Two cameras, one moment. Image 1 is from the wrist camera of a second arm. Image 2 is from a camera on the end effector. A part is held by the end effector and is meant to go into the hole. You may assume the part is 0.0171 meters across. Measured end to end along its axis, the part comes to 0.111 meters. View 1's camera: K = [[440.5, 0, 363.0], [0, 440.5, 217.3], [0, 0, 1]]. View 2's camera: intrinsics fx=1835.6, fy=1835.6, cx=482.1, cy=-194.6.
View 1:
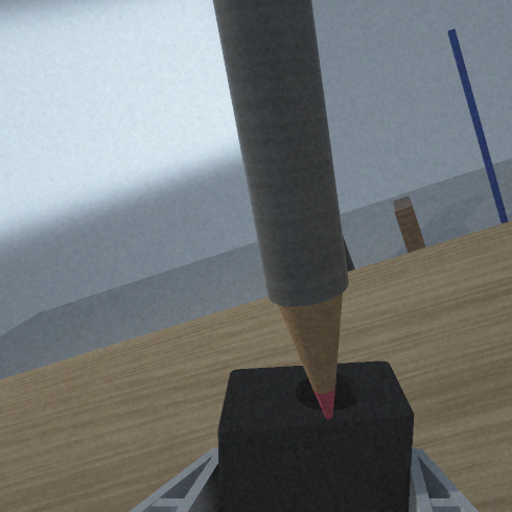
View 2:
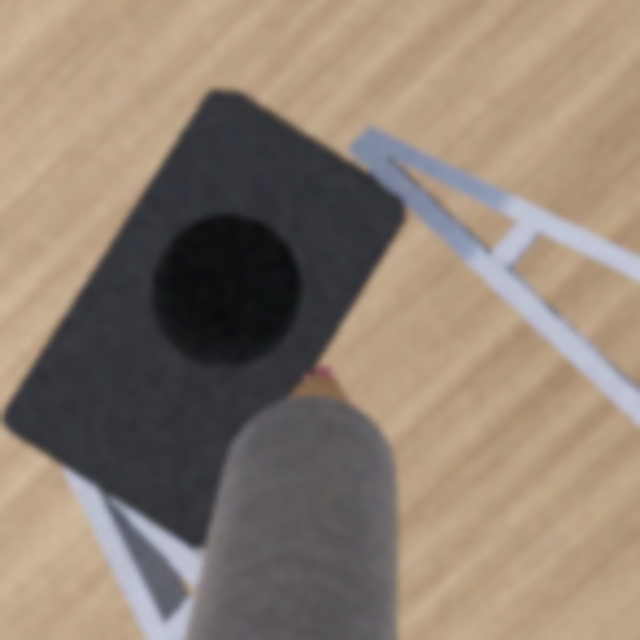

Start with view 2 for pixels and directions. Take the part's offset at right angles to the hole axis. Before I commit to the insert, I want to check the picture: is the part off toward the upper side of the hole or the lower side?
It's off toward the lower side in the picture.
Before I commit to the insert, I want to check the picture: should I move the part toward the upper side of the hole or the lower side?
Move it toward the upper side in the picture.
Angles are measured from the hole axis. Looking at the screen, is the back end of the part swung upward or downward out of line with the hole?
downward
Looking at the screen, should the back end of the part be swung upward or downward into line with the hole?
upward
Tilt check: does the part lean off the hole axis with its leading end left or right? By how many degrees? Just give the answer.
1° right
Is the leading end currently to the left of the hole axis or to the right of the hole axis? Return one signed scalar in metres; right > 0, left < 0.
0.0115
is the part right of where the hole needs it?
yes
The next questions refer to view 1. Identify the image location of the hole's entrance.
[329, 390]
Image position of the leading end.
[329, 416]
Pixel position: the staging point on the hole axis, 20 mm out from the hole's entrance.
[331, 318]
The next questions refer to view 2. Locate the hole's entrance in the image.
[226, 290]
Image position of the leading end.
[323, 372]
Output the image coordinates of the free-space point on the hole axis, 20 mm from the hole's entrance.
[214, 309]
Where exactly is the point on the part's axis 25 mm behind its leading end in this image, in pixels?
[314, 453]
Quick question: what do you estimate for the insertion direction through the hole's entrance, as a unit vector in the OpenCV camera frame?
[-0.07, 0.16, 0.98]
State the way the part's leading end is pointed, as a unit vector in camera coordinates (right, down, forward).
[-0.05, -0.02, 1.00]
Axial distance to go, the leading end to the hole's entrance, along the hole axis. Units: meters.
0.0024 m
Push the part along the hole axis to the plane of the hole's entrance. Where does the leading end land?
[323, 369]
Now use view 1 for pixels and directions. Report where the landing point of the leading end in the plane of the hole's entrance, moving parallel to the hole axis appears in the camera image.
[328, 425]
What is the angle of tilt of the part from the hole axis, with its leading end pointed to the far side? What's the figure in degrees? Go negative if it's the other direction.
6
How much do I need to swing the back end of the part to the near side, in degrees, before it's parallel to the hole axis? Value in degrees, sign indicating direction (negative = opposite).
-6
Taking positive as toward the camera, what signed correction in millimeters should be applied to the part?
-14.7 mm
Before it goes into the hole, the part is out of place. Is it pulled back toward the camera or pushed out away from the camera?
Pulled back
